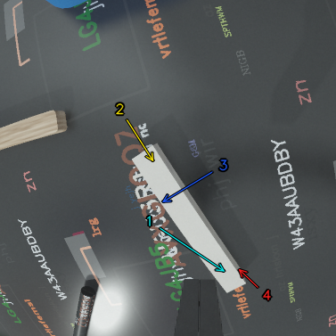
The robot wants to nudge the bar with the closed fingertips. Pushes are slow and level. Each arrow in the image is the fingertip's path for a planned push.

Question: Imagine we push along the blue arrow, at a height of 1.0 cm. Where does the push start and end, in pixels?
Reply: From (212, 172) to (163, 201)

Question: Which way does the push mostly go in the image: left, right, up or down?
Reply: left

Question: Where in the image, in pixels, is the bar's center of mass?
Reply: (193, 223)

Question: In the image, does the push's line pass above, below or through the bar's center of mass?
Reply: Above it

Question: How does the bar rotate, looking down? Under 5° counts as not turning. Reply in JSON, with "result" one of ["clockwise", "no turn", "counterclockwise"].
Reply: {"result": "counterclockwise"}
